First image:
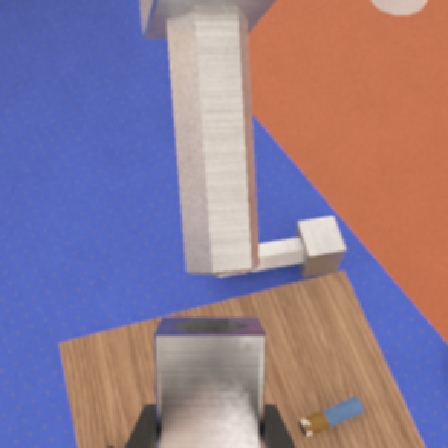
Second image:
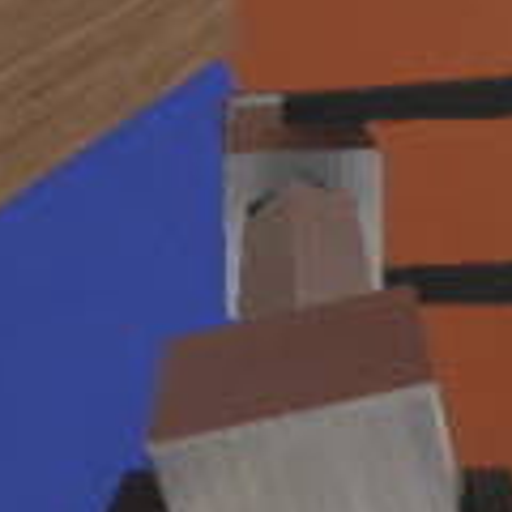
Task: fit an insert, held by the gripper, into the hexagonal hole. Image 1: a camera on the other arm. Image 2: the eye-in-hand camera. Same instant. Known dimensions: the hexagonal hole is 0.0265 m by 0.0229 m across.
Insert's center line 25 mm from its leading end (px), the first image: (218, 194)

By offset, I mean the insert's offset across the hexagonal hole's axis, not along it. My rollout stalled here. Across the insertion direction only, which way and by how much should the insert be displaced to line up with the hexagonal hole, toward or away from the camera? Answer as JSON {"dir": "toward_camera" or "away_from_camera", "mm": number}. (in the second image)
{"dir": "away_from_camera", "mm": 4.5}
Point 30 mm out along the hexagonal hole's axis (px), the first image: (210, 236)
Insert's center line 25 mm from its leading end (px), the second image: (309, 287)

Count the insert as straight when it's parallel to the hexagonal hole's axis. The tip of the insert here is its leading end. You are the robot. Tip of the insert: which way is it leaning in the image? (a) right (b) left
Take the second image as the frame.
a

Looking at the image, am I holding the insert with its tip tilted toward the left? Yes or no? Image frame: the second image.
No
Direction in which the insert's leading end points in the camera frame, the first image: [0.07, 0.98, 0.20]
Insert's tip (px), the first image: (223, 271)
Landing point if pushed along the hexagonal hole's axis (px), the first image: (223, 325)
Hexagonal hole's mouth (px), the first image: (210, 325)
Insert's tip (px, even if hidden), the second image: (307, 239)
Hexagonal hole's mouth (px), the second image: (303, 236)

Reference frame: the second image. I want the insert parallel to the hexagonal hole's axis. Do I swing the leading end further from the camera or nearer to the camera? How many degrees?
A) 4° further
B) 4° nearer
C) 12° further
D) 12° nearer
A

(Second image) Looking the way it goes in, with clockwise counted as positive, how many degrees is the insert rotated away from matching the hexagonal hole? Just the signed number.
-13
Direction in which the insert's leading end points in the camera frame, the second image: [0.01, -0.34, 0.94]
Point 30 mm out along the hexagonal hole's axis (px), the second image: (309, 280)
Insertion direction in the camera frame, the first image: [0.00, 0.97, 0.23]
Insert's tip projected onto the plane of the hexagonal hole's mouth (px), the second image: (303, 214)

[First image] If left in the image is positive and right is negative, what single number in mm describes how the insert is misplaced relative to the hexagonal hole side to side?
-4.6 mm

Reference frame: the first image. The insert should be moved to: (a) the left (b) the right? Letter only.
a
